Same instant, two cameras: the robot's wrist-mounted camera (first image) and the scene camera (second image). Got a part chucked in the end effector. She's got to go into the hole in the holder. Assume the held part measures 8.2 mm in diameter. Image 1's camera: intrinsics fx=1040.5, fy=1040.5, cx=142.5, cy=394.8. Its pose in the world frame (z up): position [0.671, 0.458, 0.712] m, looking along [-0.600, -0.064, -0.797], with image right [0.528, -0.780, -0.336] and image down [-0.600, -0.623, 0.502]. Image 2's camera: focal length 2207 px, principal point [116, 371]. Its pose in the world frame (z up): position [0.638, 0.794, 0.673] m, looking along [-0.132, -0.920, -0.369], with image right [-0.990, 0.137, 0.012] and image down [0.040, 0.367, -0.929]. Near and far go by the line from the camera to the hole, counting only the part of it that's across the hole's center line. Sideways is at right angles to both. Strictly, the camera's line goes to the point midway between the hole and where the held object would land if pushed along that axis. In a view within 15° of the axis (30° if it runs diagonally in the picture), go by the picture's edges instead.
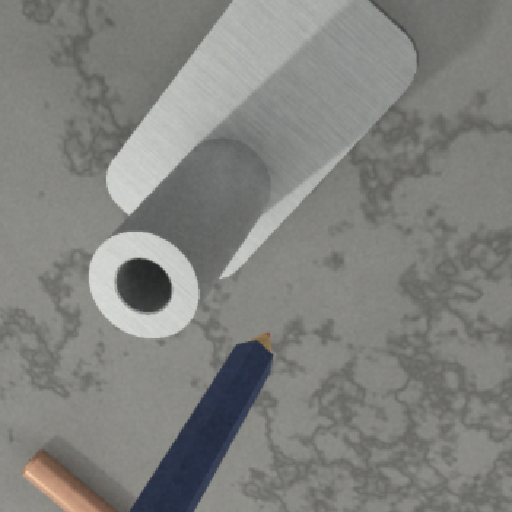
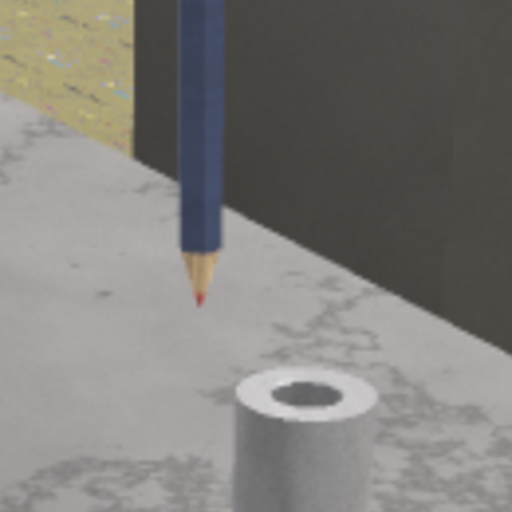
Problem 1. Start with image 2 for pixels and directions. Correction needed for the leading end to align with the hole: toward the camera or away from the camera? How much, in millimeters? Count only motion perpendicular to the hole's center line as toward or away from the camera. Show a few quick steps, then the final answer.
Image 2: leading end at [200, 305], hole at [306, 393]
Image 1: leading end at [267, 334], hole at [143, 286]
Let g be the gap along the axis, d the offset away from image 2's camera, and s the offset to the right in image 2
s ≈ -18.8 mm
In image 2 it looks 14.6 mm out along the axis: 0.93 g + 0.38 d + 0.01 s = 14.6
In image 1 it looks 24.2 mm across the axis (right is positive): 0.98 d - 0.2 s = 24.2
Solving: g = 7.4 mm, d = 20.9 mm
Answer: toward, 20.9 mm

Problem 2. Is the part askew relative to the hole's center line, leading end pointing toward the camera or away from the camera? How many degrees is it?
away, 2°

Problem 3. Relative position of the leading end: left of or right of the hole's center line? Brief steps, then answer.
Leading end at [200, 305], hole at [306, 393]
Gap along the axis ≈ 7.6 mm
Pushed straight in, it lands at [199, 345]
Its miss has a component of 108.9 px left
Scale that way ≈ 5.79 px/mm
Offset = 108.9 / 5.79 = 18.8 mm
Answer: left

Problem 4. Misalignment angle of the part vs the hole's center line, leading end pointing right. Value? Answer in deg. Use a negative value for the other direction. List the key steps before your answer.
Leading end at [200, 305]
50 mm back along its center line: [201, 28]
If it were straight, that would be at [207, 25]
The difference has a component of 6.1 px left
At about 5.97 px/mm, that's 6.1 / 5.97 = 1.0 mm
Its tail end leans asin(1.0 / 50) = 1° that way, so its leading end points right
Answer: 1
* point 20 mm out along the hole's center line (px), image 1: [107, 331]
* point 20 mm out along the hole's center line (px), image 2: [311, 281]
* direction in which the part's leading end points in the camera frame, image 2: [0.01, 0.92, 0.40]
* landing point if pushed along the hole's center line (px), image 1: [277, 316]
